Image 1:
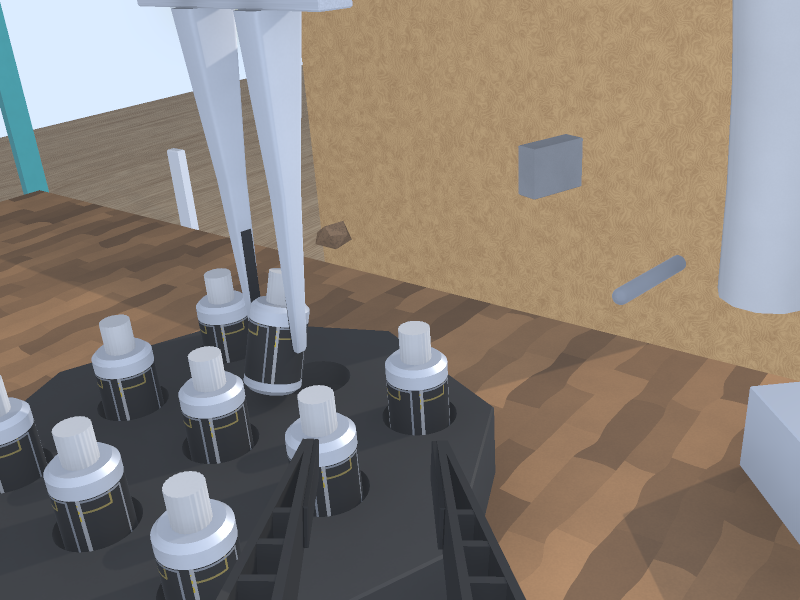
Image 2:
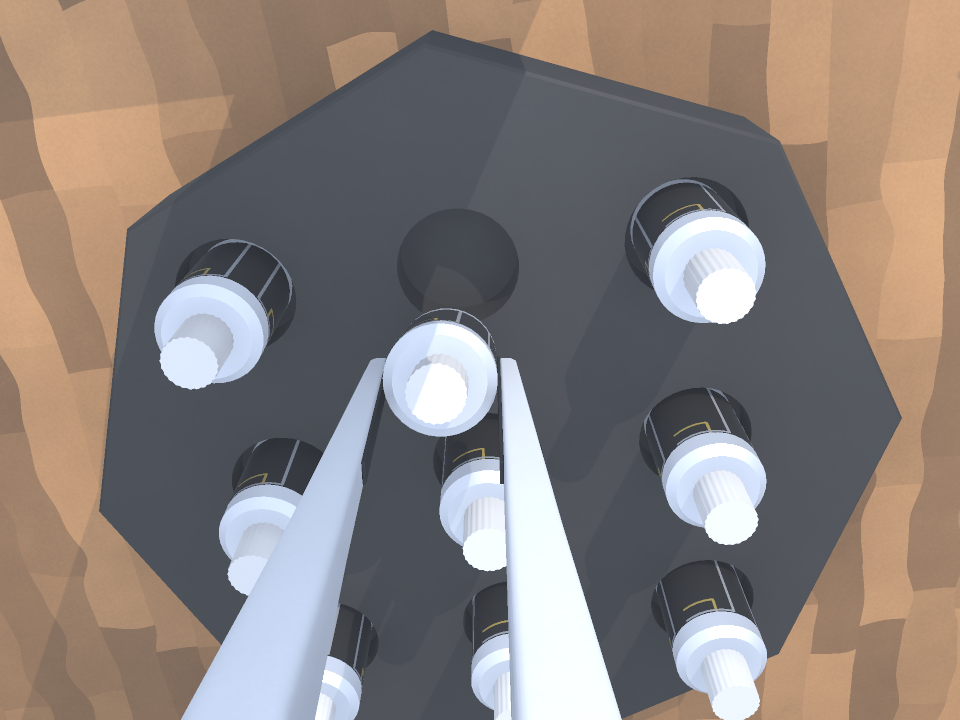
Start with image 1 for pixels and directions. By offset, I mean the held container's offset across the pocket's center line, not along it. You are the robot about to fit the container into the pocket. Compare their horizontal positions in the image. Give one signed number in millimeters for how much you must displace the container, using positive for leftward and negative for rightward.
-17.9 mm

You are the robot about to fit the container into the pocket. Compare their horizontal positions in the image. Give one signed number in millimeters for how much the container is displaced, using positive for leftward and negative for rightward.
+17.9 mm

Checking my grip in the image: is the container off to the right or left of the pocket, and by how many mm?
Left, 17.9 mm

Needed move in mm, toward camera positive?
-9.4 mm

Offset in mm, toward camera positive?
9.4 mm

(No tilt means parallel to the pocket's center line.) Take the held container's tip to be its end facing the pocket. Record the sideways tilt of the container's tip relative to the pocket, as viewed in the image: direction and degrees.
Left, 13°

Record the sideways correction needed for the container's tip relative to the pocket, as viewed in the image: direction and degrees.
Right, 13°

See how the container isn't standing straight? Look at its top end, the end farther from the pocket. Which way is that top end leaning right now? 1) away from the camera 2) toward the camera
1

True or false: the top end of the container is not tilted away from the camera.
False

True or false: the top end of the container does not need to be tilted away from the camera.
True
